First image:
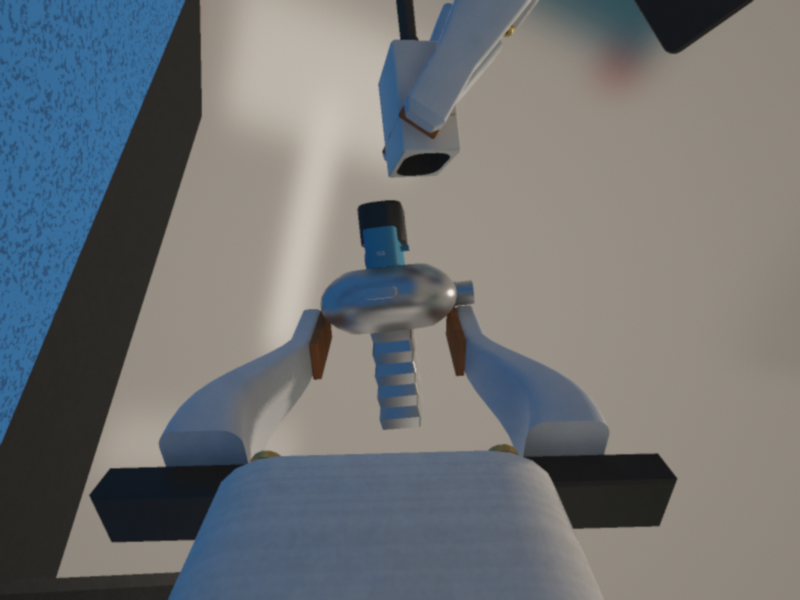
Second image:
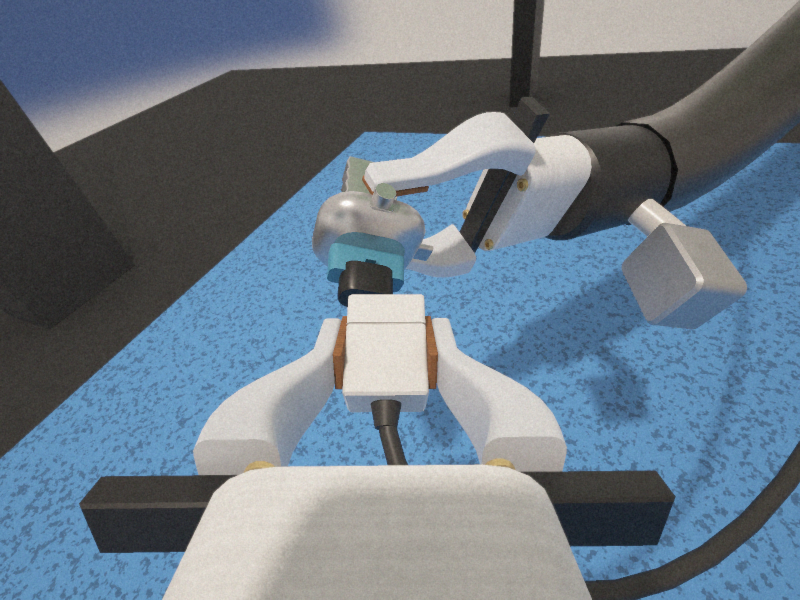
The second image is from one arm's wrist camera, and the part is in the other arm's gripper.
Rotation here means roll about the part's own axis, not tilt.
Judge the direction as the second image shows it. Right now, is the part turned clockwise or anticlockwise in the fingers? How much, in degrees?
Clockwise, 6°
